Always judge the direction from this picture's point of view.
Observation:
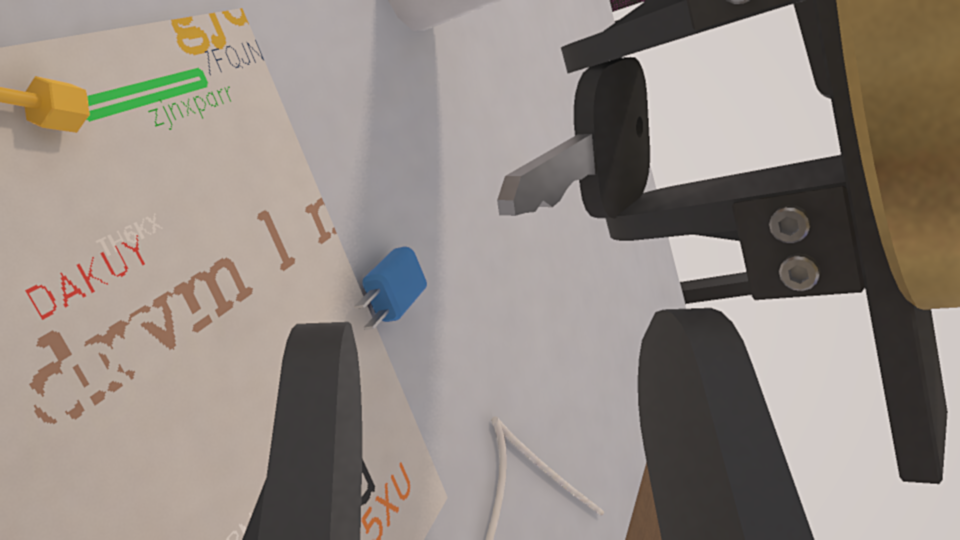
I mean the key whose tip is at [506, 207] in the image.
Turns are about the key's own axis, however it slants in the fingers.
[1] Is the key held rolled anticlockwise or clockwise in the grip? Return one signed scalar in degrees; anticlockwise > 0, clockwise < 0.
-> -11
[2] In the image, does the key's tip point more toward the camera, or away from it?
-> Toward
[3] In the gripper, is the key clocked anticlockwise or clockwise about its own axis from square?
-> Clockwise
